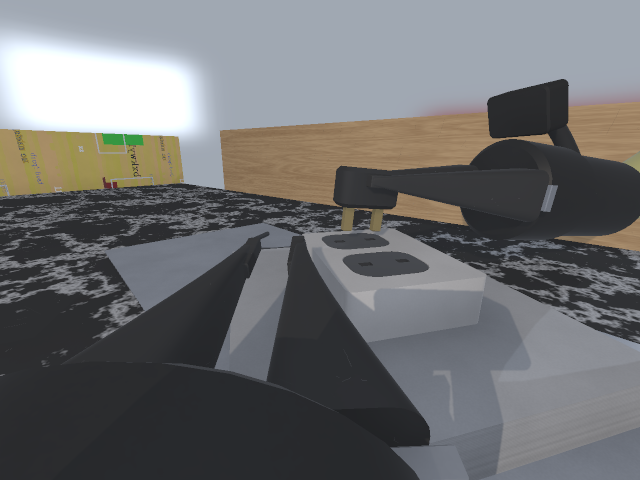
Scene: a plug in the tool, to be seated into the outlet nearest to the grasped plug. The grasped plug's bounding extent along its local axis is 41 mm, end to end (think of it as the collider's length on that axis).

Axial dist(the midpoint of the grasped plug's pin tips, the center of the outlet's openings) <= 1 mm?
No
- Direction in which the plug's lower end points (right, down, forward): [-0.10, 0.96, 0.26]
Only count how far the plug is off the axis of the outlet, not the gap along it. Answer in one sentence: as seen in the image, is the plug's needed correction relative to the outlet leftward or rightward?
Its needed correction is leftward.
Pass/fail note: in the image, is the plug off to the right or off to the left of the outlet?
Off to the right
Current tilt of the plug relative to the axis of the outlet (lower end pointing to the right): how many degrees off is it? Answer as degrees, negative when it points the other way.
-5
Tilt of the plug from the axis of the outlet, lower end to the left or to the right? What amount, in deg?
5° left
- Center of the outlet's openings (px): [355, 240]
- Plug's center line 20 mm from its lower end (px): [364, 201]
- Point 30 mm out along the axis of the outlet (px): [356, 196]
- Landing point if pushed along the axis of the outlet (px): [360, 239]
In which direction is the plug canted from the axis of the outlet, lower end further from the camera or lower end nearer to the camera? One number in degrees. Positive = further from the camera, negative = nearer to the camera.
-2
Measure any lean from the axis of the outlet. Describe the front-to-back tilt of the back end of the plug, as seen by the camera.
Leaning away from the camera
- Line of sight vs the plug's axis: 78°
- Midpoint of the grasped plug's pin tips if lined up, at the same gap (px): [355, 230]
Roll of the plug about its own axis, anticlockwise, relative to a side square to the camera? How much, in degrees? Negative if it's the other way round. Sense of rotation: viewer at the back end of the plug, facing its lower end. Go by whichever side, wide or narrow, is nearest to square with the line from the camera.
30
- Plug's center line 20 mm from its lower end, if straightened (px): [362, 201]
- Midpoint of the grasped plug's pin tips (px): [360, 230]
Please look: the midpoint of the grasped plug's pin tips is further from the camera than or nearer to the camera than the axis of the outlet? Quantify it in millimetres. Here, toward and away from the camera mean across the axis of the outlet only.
Hard to tell from this view: probably between 2.0 mm nearer and 8.0 mm further. I'd look again from closer, or from another side.
